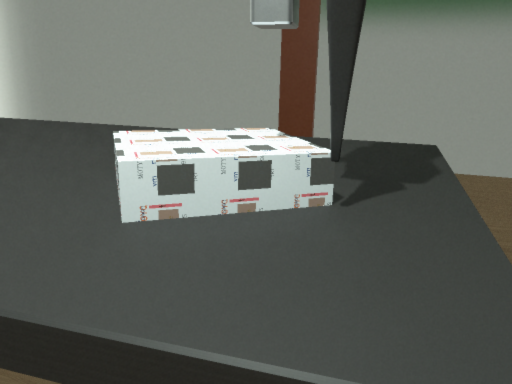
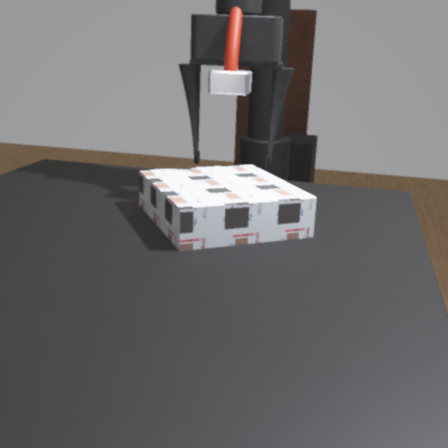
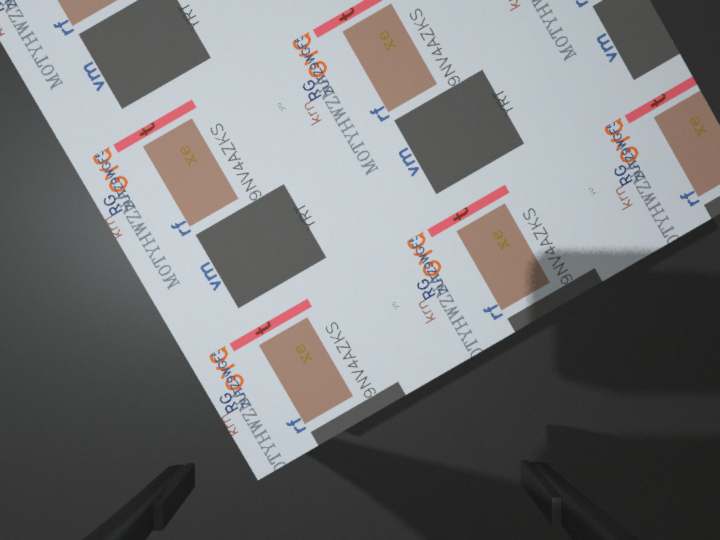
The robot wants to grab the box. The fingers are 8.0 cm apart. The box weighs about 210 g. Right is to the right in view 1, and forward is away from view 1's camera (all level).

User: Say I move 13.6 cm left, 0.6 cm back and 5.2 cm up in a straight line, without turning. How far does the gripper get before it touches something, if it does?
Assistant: All the way
